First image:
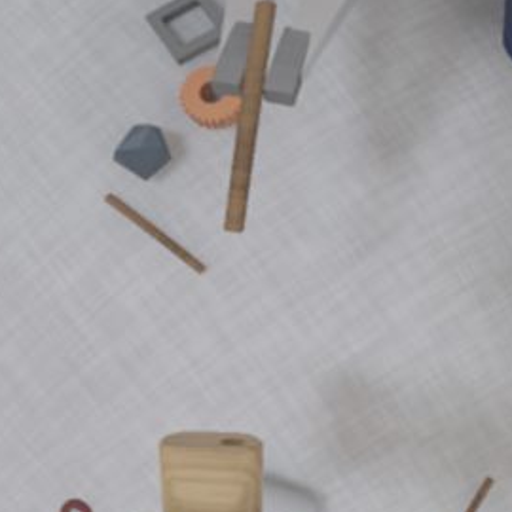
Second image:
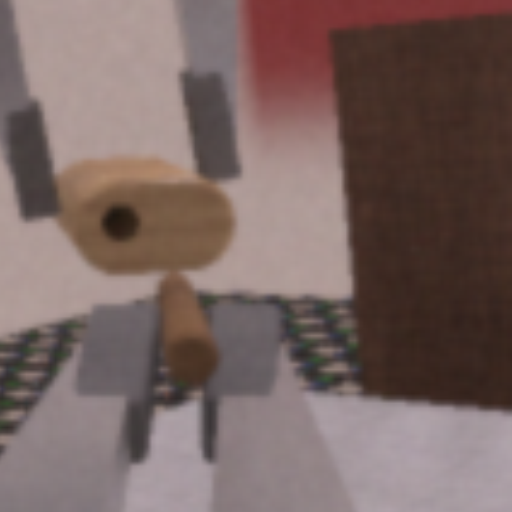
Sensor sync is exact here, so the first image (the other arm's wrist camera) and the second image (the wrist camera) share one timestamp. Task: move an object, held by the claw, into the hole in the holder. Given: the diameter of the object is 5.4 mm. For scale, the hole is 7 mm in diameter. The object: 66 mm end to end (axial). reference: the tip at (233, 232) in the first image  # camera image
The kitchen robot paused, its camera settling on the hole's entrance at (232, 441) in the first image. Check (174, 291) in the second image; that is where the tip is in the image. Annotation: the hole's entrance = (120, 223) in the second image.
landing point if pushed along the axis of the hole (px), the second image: (121, 241)
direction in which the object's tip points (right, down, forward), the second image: [-0.07, -0.16, 0.99]
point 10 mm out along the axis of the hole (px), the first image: (232, 407)
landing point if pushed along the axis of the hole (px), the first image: (234, 438)
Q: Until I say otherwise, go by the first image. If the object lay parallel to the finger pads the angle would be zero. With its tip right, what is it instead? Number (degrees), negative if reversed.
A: 5
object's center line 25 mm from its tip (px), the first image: (245, 141)
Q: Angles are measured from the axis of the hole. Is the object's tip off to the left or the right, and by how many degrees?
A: The left, 7°
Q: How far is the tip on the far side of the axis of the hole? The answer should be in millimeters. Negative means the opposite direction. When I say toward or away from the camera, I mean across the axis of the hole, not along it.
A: 3.3
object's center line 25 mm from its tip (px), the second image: (179, 310)
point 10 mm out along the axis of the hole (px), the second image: (128, 229)
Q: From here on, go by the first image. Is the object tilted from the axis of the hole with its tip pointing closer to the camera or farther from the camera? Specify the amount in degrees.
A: 5 deg farther
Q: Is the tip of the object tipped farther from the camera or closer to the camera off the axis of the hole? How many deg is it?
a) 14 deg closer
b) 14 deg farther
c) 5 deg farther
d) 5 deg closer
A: c
